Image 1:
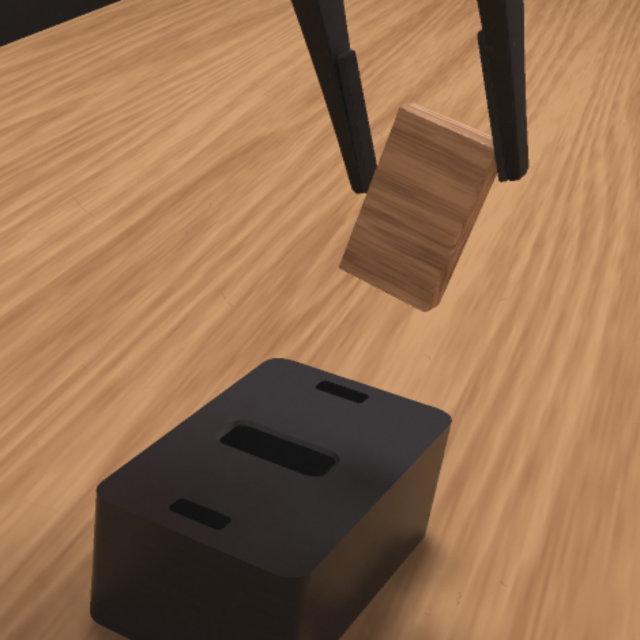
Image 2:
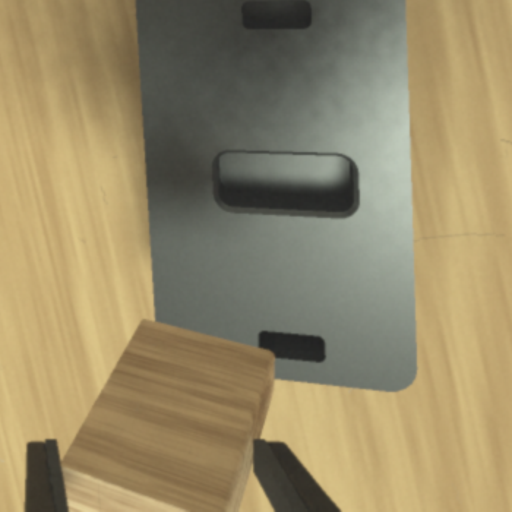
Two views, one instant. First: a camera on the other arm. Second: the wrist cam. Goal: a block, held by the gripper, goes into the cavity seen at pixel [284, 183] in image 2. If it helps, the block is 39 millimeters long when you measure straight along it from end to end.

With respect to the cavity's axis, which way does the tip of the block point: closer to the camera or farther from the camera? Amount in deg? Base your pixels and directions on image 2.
closer, 5 degrees

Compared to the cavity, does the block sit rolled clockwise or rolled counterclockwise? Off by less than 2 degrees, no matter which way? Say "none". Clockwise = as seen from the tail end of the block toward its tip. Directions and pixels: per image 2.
clockwise

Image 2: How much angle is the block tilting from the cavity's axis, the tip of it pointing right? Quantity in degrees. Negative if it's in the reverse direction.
10

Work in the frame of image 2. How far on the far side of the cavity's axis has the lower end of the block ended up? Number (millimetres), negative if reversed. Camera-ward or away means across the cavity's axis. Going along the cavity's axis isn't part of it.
17.5

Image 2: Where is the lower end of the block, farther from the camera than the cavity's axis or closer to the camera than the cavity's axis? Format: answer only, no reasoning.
farther
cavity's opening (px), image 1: (277, 447)
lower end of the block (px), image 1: (388, 286)
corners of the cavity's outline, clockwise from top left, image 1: (215, 438), (240, 419), (339, 456), (317, 477)
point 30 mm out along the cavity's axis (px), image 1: (293, 338)
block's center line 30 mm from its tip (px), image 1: (437, 166)
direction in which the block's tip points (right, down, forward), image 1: [-0.22, 0.80, 0.55]
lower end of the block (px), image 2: (205, 354)
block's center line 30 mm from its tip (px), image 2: (155, 471)
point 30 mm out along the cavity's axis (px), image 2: (286, 243)
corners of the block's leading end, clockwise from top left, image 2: (140, 317), (274, 351), (274, 394), (141, 357)
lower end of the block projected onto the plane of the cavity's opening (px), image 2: (218, 250)
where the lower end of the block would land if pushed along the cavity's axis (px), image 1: (359, 440)

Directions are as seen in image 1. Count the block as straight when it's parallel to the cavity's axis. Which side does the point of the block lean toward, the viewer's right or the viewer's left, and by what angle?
The viewer's left, 11°

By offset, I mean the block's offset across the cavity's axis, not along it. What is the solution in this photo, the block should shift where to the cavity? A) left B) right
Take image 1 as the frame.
A

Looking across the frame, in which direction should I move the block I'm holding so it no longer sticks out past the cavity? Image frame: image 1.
To the left.
